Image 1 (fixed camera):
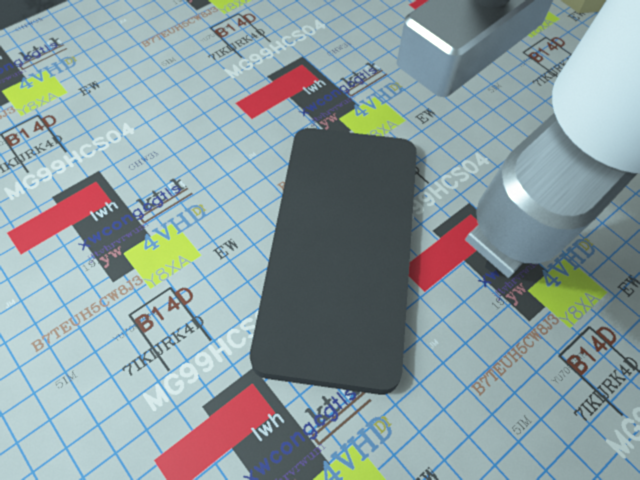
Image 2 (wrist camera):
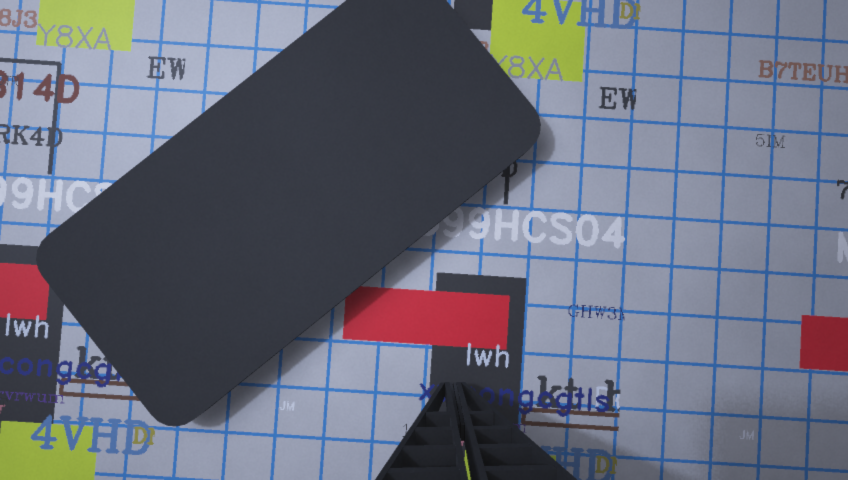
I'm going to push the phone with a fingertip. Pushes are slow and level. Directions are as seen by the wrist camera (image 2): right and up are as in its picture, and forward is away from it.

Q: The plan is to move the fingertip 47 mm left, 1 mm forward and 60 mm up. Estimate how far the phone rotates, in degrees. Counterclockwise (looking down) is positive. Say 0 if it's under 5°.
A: 0
